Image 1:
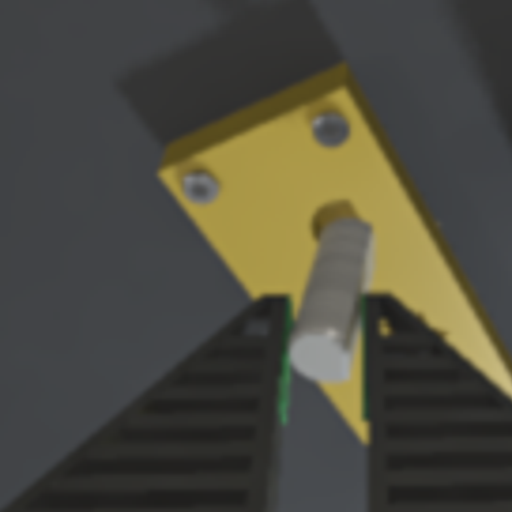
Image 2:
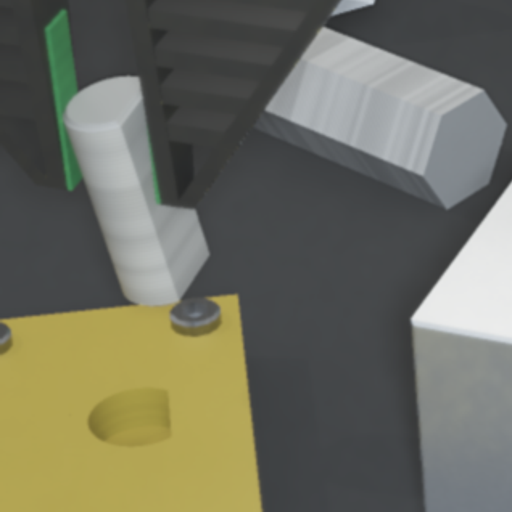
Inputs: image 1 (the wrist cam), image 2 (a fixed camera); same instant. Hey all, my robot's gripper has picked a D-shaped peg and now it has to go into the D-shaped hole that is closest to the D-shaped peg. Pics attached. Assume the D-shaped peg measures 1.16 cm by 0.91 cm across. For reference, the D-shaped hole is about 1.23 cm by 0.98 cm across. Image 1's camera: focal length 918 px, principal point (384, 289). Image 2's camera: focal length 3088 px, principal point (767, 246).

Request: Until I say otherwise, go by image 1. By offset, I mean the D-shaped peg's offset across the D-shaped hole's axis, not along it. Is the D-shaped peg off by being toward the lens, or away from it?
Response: Toward the lens, 7.9 mm.

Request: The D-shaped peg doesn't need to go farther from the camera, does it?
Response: Yes, it does.

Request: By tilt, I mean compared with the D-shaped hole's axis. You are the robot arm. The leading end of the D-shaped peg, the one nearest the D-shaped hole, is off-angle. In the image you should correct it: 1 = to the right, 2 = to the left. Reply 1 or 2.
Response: 2

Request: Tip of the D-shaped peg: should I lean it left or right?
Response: Left.

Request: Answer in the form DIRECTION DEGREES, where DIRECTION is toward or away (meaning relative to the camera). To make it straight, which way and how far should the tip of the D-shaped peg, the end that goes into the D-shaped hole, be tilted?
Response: away 5

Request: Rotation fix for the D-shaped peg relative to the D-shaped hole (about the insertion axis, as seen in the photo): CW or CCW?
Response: CCW

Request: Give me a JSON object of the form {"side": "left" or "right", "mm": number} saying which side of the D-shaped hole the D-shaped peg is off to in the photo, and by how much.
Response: {"side": "right", "mm": 2.0}
